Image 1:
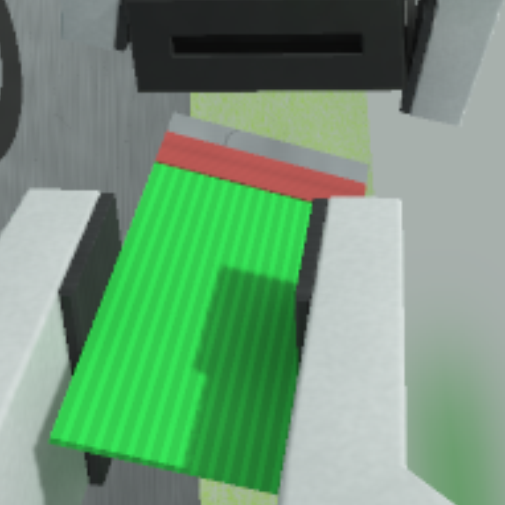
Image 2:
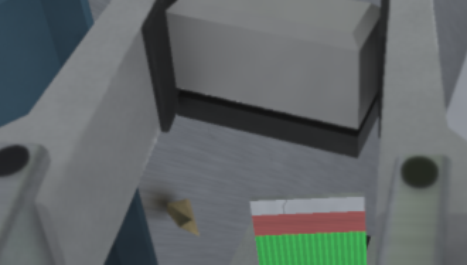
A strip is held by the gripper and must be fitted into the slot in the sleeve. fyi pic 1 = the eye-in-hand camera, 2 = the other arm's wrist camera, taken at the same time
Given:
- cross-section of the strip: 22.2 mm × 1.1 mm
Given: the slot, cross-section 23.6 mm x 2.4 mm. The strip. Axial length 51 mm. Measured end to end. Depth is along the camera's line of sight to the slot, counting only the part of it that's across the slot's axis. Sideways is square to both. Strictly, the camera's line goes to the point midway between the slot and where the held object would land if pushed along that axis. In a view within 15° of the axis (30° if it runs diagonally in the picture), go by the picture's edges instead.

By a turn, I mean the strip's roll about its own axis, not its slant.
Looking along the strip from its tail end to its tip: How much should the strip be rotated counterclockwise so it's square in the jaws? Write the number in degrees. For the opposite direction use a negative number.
+16
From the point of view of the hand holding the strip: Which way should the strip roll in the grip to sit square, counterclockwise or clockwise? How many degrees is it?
16° counterclockwise
